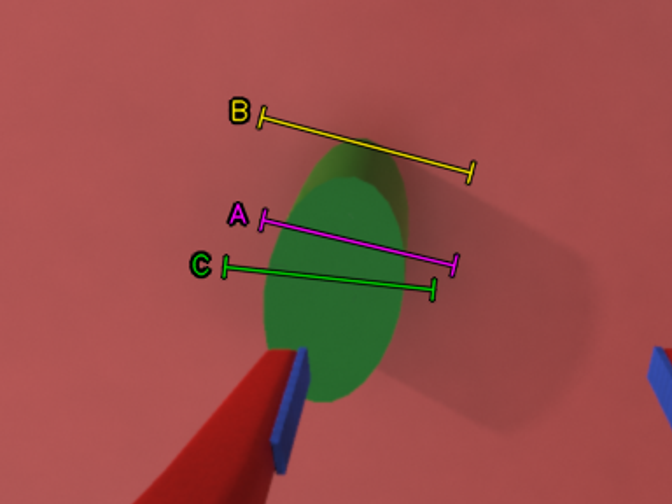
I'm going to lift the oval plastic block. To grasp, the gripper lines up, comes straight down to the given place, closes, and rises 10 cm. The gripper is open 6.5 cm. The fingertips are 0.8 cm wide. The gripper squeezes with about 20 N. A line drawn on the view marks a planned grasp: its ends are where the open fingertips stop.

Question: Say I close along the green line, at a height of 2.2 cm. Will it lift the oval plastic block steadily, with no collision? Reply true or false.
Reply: true
